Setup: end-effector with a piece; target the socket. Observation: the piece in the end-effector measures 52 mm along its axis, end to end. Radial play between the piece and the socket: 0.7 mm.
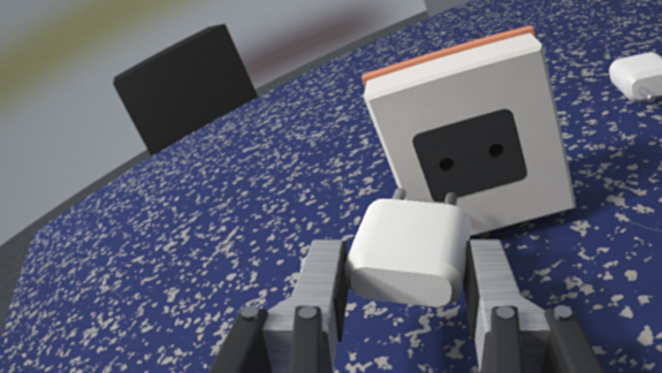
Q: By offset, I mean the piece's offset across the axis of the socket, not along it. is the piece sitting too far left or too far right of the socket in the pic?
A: too far left
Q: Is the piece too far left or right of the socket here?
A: left
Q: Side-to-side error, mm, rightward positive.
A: -18.5 mm
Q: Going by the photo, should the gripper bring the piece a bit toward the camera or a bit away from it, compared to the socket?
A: A bit toward the camera, 9.5 mm.
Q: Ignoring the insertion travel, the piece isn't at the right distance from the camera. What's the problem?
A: It's too far from the camera.
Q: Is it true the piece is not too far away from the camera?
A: No
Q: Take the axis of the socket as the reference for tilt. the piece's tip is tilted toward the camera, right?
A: yes
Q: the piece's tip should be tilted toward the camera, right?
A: no
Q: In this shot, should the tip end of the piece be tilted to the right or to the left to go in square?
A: It should be tilted to the left.
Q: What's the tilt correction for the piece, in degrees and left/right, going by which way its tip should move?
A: 11° left
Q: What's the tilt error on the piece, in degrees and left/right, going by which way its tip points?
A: 11° right
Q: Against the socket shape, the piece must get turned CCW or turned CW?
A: CCW
